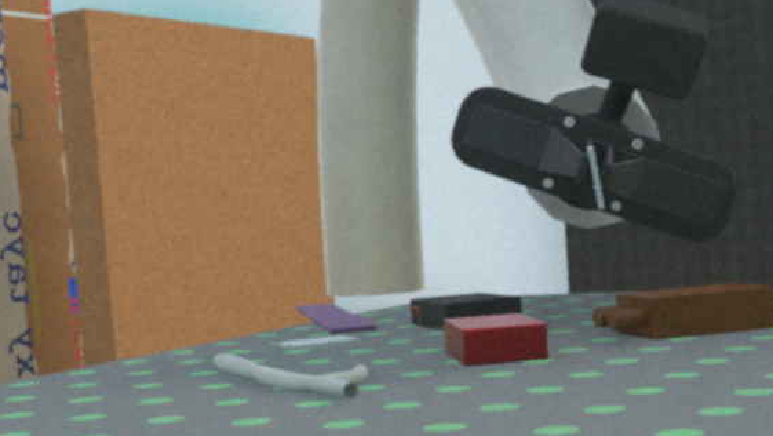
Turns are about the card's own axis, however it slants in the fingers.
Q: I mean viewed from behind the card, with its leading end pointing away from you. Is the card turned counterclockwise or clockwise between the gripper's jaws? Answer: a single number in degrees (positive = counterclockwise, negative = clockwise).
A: -29
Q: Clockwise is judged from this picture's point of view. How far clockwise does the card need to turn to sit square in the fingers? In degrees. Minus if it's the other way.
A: +29
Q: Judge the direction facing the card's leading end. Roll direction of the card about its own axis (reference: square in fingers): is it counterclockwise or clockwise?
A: Counterclockwise
